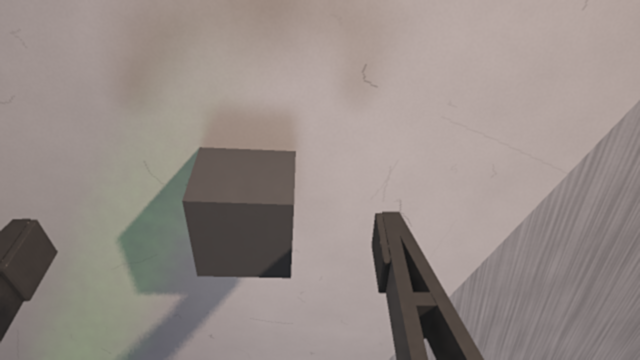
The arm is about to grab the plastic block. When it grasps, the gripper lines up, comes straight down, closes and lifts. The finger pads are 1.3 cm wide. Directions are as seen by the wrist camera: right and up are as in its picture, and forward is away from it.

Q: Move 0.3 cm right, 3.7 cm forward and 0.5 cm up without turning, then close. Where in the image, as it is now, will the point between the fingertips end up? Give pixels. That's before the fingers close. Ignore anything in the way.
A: [247, 207]

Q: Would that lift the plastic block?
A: Yes.
